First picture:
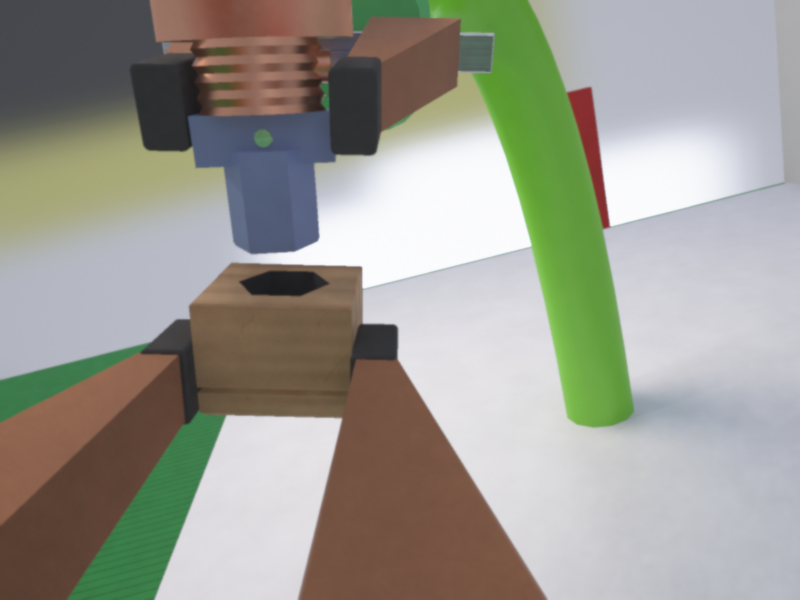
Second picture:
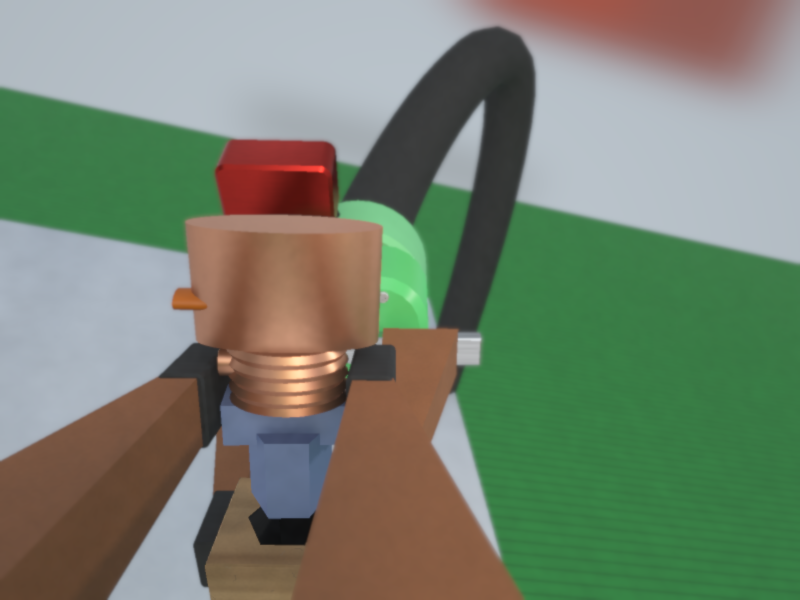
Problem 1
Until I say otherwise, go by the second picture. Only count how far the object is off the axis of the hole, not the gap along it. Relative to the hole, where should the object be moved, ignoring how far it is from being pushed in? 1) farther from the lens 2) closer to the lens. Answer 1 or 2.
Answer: 1
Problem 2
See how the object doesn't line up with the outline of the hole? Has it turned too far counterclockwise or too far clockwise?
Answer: counterclockwise
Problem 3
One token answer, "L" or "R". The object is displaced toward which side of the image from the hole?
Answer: R
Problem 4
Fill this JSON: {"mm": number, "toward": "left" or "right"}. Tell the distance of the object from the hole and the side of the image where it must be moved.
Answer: {"mm": 1.1, "toward": "left"}
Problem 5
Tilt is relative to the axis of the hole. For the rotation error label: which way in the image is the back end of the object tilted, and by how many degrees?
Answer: Right, 3°
